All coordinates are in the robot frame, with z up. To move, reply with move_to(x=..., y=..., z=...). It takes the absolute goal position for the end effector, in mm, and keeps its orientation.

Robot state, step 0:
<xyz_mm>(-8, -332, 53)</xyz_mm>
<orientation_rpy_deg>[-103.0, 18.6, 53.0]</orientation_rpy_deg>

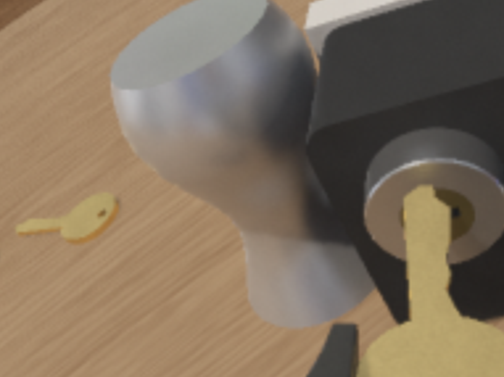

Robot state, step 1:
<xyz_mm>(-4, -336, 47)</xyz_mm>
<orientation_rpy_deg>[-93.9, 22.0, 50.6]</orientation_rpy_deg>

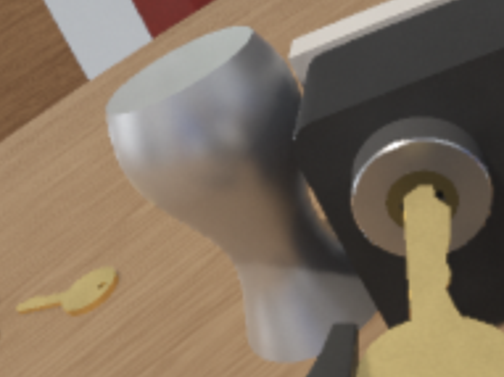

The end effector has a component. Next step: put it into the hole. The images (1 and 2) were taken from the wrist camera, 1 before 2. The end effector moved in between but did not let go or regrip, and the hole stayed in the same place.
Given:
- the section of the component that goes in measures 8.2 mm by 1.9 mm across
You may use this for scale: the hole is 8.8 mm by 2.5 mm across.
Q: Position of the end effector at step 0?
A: (-8, -332, 53)

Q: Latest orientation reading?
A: [-93.9, 22.0, 50.6]

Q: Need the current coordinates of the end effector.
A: (-4, -336, 47)
